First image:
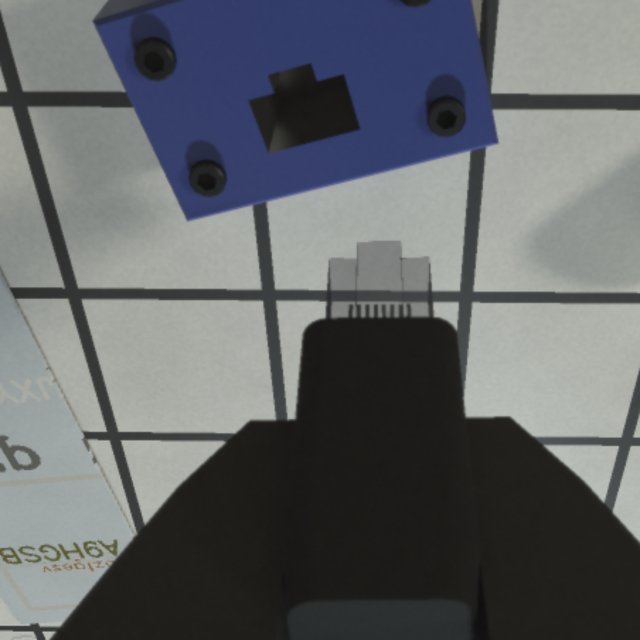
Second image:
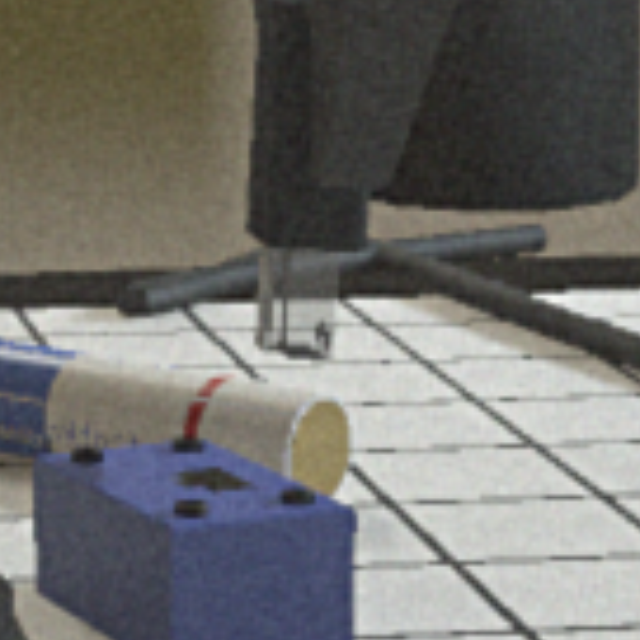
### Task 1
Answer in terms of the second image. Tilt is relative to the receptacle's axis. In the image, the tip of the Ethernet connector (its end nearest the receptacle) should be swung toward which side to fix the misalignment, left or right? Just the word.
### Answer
right

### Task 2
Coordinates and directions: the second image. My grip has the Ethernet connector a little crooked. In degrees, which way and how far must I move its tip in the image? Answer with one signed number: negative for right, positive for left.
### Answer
-3°

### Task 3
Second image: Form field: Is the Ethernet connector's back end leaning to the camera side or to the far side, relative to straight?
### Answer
The back end leans 2° to the far side.

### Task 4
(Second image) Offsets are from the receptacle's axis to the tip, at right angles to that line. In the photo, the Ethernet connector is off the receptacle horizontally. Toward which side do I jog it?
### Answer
The left side

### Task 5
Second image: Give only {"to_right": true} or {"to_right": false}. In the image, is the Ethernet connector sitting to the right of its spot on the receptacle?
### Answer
{"to_right": true}

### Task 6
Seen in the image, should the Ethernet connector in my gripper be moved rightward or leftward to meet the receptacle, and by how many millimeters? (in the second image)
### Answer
Leftward, 11.0 mm

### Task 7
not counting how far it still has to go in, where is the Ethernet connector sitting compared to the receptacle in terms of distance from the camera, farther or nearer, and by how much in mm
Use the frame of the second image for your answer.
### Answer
farther, 12.0 mm

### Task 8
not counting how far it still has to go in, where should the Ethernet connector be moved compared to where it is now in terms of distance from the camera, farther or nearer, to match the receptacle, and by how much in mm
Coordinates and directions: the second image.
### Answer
nearer, 12.0 mm

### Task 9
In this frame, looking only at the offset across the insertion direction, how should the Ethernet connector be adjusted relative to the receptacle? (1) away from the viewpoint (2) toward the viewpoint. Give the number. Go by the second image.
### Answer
2
